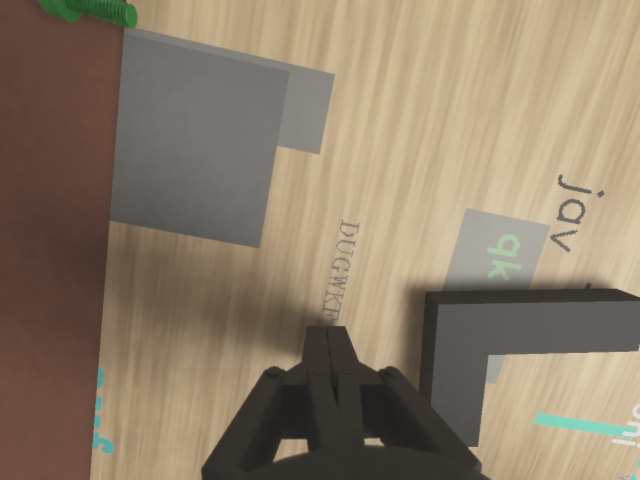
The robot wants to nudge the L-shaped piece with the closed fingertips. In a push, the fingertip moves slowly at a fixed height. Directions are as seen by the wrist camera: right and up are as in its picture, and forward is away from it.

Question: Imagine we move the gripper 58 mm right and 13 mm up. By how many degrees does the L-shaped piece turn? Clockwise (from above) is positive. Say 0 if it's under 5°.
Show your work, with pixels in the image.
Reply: The push goes from [325, 347] to [449, 318].
In the image, it goes mostly right.
The center of mass is at [501, 345]. Projected to the push's height, it's at [498, 342].
The push's line passes above the center of mass.
Pushing right, above the center of mass, turns it clockwise.
Answer: 6

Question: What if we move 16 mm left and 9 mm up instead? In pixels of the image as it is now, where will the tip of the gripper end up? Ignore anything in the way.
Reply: [290, 327]
